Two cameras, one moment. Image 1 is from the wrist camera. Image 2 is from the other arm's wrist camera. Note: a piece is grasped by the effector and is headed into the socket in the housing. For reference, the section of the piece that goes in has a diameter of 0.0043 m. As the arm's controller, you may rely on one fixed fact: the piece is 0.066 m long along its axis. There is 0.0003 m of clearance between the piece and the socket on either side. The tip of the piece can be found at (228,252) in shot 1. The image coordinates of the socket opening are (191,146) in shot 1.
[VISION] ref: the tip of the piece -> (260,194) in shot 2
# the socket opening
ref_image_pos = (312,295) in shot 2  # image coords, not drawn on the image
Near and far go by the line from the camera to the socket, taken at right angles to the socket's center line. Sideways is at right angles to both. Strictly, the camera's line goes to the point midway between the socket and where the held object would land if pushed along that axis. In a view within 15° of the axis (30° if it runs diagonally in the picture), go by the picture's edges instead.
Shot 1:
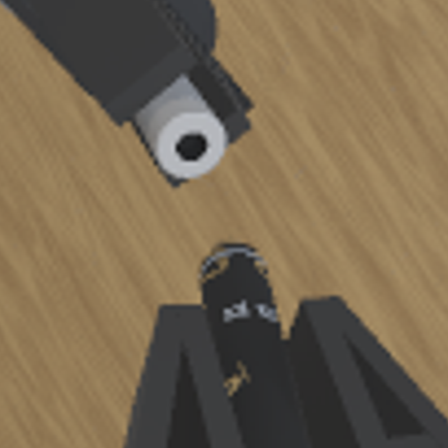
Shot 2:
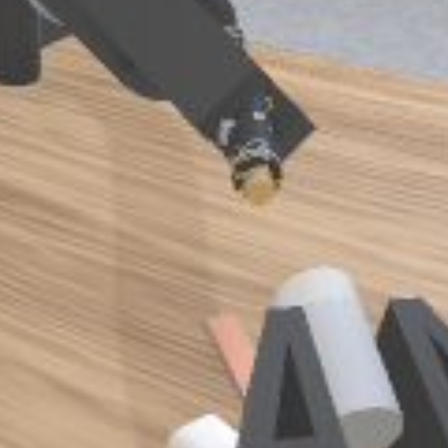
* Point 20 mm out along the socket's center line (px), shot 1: (228,205)
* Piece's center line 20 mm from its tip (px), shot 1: (245,336)
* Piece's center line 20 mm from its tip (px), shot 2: (250,136)
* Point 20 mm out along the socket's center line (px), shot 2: (282,202)
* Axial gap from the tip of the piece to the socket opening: 26 mm
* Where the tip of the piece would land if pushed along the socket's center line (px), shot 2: (296,313)
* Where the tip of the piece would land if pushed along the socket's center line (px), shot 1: (180,168)
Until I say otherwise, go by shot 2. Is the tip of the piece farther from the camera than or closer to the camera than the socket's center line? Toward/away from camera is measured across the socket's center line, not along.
Farther
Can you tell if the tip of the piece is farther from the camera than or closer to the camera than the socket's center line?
Farther
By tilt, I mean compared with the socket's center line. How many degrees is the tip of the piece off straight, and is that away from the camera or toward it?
9°, toward the camera
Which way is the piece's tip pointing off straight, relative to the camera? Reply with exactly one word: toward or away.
toward
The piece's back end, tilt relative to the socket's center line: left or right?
Right
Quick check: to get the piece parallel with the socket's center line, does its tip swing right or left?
Right
